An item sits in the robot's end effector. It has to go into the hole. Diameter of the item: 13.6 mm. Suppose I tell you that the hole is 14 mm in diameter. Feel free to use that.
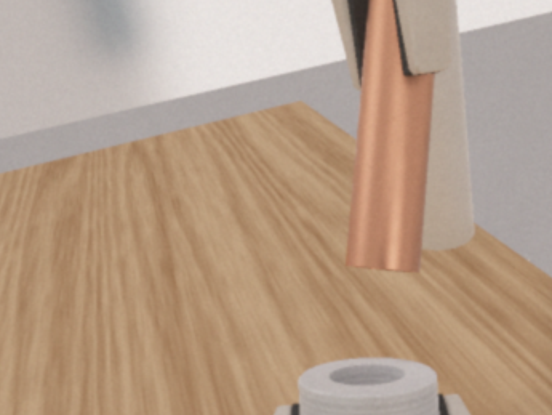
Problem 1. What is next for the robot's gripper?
Tilt the item's rear end 8° to the left and 8° toward the viewer, pivoting on its tip. Shift the item 3.9 mm to the left. Then push it straight in.
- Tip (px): (382, 269)
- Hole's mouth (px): (366, 374)
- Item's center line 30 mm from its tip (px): (395, 108)
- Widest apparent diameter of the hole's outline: 77 px
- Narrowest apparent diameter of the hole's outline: 21 px
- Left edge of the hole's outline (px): (328, 375)
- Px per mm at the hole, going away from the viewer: 1.5
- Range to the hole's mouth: 12.5 cm
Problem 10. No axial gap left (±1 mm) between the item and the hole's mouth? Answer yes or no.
No
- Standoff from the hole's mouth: 18.9 mm
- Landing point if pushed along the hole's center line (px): (388, 373)
